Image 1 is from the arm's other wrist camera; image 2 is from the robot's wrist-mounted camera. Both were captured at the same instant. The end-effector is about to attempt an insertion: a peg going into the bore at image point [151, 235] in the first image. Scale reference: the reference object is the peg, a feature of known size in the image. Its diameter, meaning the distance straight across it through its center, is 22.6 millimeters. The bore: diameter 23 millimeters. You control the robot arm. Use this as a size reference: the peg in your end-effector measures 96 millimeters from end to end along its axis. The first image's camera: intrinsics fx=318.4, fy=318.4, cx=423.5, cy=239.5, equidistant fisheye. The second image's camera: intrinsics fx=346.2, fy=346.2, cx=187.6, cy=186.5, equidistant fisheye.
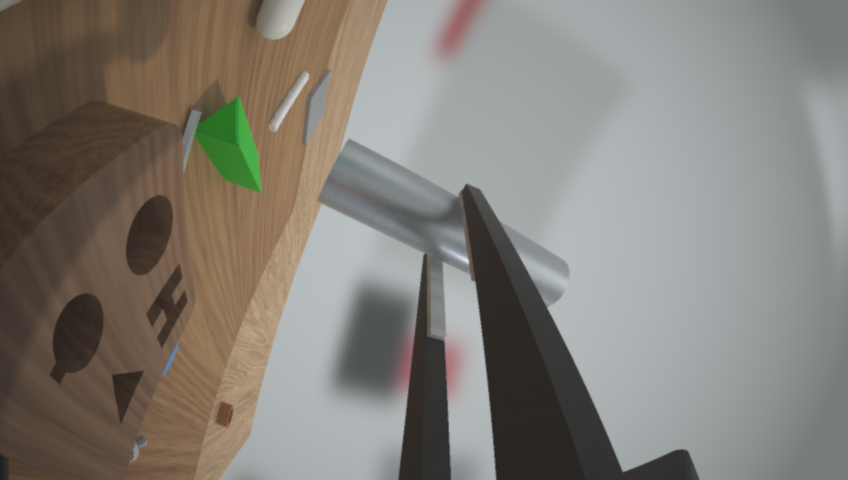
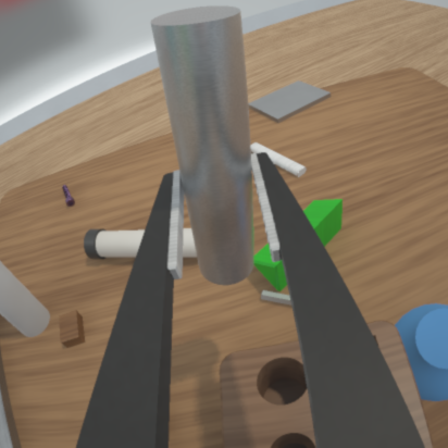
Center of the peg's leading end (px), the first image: [332, 169]
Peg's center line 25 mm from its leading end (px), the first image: [400, 204]
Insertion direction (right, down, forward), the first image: [-0.91, -0.33, -0.25]
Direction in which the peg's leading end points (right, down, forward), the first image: [-0.85, -0.42, -0.31]
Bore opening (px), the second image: [282, 380]
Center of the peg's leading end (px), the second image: [226, 262]
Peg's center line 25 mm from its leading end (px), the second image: [221, 219]
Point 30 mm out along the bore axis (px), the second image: [279, 356]
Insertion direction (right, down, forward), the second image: [0.27, 0.76, 0.60]
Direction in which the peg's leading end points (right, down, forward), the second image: [0.14, 0.77, 0.62]
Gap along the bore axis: 42.1 mm
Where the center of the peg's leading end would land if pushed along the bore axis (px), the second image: [242, 312]
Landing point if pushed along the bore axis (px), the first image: [220, 131]
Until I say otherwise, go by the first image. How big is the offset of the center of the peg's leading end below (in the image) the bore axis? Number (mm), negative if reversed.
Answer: -36.4
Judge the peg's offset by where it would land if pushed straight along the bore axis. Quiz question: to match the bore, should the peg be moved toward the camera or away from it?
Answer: Toward it
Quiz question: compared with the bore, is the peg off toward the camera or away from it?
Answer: Away from it
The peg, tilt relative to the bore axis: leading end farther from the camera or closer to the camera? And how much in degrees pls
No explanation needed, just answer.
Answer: 4° closer
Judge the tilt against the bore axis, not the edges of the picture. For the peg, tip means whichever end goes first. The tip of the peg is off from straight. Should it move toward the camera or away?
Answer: away
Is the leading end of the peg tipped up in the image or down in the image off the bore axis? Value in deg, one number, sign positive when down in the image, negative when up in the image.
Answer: -6
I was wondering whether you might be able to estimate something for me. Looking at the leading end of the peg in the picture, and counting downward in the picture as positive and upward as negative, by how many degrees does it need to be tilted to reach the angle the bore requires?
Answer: +6°
